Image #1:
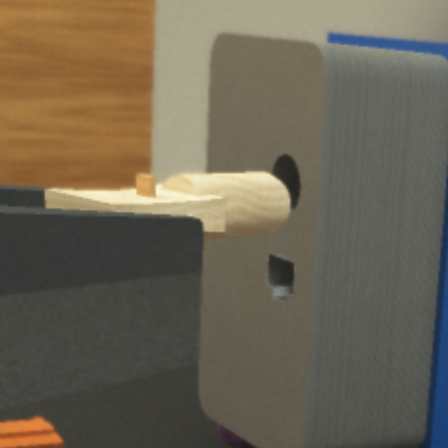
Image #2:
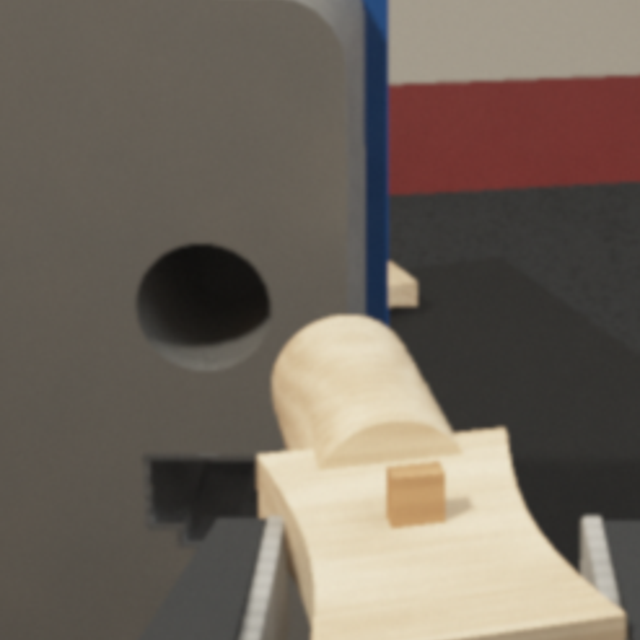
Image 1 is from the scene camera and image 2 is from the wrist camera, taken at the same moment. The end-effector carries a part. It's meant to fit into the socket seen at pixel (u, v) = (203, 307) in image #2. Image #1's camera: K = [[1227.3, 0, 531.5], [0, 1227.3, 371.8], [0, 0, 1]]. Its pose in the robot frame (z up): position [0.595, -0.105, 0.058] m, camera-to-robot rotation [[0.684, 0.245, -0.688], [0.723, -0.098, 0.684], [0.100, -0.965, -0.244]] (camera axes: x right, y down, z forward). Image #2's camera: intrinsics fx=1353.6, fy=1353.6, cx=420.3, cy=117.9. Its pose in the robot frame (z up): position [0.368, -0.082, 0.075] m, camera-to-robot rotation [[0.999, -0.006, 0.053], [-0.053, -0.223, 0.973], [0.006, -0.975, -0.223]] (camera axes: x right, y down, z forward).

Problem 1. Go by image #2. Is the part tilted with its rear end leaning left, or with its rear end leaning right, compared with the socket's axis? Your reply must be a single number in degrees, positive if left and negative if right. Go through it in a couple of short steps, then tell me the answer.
Tip at (337, 370)
30 mm back along its center line: (407, 534)
If it were straight, that would be at (307, 535)
The difference has a component of 95.4 px right
At about 13.49 px/mm, that's 95.4 / 13.49 = 7.1 mm
Its rear end leans asin(7.1 / 30) = 14° that way, so its tip points left
Final answer: -14
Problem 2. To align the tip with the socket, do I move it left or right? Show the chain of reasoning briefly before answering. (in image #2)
Tip at (337, 370), socket at (203, 307)
Gap along the axis ≈ 10.6 mm
Pushed straight in, it lands at (344, 328)
Its miss has a component of 140.5 px right
Scale that way ≈ 9.77 px/mm
Offset = 140.5 / 9.77 = 14.4 mm
Final answer: left
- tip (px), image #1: (273, 203)
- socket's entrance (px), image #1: (285, 184)
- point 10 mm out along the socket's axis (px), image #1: (245, 184)
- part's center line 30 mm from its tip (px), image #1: (157, 209)
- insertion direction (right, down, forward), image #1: [0.77, -0.08, 0.64]
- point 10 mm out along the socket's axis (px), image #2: (185, 345)
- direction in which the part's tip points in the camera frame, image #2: [-0.23, -0.23, 0.95]
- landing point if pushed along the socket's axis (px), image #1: (316, 203)
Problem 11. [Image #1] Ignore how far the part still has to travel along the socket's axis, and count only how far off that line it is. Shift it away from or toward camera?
Away
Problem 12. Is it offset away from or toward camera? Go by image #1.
Toward
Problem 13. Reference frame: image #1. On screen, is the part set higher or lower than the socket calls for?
lower
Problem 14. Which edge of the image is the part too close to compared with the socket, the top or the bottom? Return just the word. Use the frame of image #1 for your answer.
bottom
